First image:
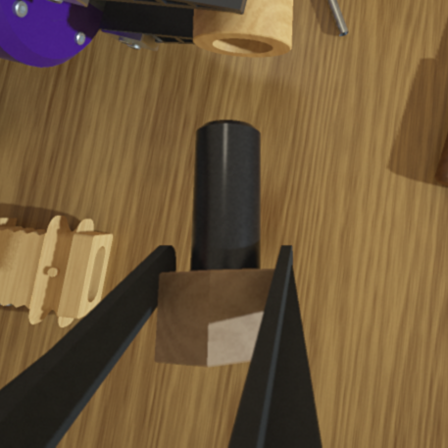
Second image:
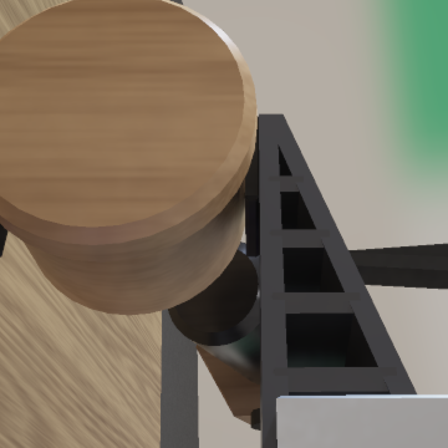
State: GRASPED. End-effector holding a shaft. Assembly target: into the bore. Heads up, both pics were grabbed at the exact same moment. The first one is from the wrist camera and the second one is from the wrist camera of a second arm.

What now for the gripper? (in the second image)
Tilt the shaft's back end 15° to the left, pivoting on its tip. Shift the shaft 10.1 mm to the left and 4.1 mm further from the camera. Then push it straight in.
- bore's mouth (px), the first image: (243, 46)
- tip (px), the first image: (228, 128)
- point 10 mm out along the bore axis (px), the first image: (242, 74)
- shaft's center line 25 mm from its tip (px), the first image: (227, 204)
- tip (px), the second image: (215, 287)
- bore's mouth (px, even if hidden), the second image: (137, 210)
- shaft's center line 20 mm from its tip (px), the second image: (243, 314)
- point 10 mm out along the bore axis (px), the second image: (145, 236)
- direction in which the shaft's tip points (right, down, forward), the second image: [-0.25, -0.43, -0.87]
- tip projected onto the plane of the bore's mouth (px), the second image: (206, 220)
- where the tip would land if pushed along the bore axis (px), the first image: (231, 37)
